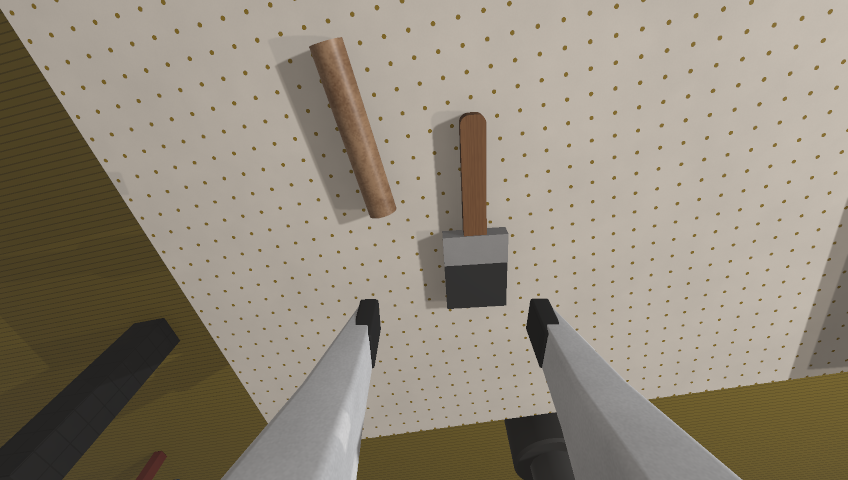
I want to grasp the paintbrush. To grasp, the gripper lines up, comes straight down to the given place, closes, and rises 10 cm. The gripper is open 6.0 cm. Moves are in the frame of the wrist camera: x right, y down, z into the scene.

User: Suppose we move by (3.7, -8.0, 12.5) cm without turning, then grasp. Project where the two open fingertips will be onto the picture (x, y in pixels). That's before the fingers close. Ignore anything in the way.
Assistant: (448, 174) and (529, 173)

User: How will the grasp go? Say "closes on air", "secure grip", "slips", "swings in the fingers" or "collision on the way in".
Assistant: secure grip

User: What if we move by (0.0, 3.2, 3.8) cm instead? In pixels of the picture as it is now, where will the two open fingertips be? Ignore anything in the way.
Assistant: (388, 361) and (506, 361)

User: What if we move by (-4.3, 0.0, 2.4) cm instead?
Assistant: (294, 304) and (421, 303)

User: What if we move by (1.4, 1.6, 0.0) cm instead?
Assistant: (413, 354) and (561, 354)

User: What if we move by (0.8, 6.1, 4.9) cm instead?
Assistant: (406, 409) and (517, 409)
